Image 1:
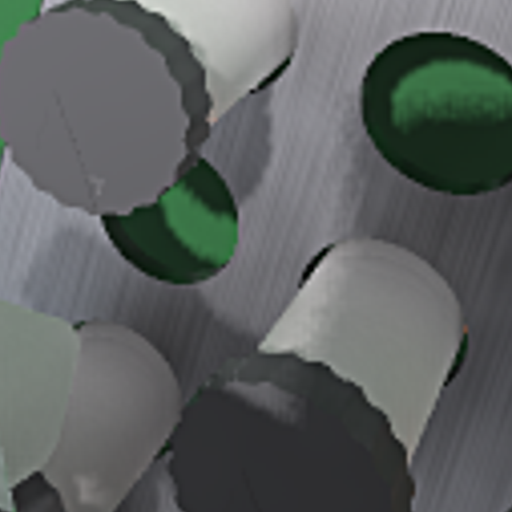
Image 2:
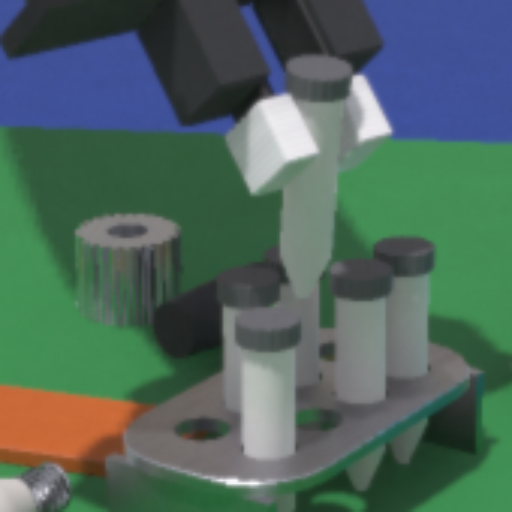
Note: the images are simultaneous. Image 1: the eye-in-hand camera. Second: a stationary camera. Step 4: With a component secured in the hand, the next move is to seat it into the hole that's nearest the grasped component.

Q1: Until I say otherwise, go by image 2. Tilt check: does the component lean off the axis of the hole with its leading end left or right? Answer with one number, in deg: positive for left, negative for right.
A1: +4
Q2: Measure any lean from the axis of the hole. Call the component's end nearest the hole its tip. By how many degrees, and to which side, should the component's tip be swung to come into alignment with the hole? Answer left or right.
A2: 4 degrees, right
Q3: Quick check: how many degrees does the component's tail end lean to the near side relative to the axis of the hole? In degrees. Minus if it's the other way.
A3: +6
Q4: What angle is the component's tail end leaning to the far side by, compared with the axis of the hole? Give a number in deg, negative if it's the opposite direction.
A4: -6
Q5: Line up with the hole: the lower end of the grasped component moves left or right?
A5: right
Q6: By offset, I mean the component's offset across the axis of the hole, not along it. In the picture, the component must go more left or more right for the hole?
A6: More right
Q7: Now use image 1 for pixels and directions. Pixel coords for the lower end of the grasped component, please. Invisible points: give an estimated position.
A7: (61, 340)
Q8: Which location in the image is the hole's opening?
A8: (165, 211)
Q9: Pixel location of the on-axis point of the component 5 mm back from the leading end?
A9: (26, 360)
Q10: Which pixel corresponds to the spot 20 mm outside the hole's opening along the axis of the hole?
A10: (80, 290)
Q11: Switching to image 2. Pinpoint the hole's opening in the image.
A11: (316, 419)
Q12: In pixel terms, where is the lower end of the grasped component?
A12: (302, 295)
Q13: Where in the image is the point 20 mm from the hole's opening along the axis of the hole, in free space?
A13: (315, 338)
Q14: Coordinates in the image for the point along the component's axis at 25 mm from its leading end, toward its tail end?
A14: (309, 195)
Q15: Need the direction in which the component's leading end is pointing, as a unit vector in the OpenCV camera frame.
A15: [-0.07, 0.90, 0.44]
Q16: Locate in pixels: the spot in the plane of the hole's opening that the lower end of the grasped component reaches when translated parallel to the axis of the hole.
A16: (303, 419)
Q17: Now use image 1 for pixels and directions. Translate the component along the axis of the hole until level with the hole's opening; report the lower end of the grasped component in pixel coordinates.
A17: (196, 208)
